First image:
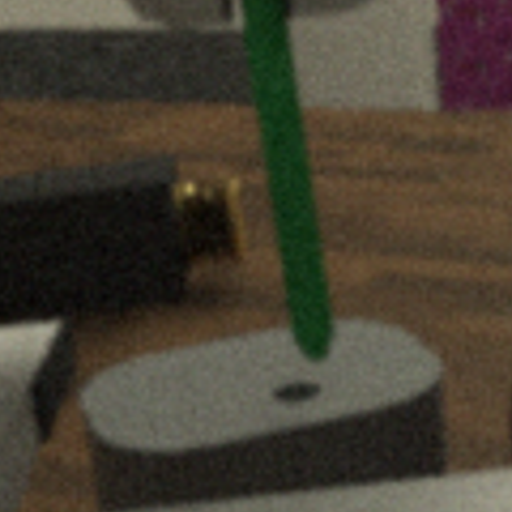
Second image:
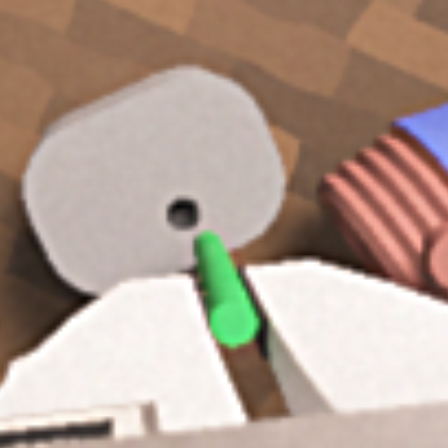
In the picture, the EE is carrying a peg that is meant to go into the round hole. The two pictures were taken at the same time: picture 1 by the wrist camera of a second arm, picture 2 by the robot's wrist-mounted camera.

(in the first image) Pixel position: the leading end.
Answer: (317, 358)
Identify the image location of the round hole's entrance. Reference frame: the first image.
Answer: (297, 392)
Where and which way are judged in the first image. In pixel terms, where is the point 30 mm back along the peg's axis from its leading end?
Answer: (270, 54)
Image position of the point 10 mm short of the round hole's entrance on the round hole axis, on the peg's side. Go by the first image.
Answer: (287, 300)
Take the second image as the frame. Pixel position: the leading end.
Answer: (206, 243)
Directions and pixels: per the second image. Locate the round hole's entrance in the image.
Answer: (183, 214)
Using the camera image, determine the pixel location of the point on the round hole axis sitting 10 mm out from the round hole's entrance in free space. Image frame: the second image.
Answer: (189, 226)
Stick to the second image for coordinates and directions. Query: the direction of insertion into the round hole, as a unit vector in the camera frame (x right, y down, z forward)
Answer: [-0.01, -0.22, 0.98]
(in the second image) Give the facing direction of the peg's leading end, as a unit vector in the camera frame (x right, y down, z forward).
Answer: [0.06, -0.16, 0.99]
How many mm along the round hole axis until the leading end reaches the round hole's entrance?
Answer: 5 mm
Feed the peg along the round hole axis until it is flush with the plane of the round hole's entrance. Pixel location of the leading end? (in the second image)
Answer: (202, 237)
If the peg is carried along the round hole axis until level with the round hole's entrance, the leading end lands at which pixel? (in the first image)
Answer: (322, 404)
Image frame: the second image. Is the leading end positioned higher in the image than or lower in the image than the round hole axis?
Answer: Lower
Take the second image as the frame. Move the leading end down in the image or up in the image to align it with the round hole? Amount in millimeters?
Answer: Up, 3 mm
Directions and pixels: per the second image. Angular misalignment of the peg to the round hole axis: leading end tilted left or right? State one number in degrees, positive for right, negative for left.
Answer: 3.6
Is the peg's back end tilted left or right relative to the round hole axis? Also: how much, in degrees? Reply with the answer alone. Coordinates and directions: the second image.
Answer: Left, 3.6 degrees
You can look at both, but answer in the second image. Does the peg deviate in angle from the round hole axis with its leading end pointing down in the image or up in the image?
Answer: Down
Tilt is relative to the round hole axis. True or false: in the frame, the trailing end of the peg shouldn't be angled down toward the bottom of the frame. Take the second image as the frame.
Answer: False
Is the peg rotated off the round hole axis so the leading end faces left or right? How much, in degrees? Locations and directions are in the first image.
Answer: Right, 3.0 degrees
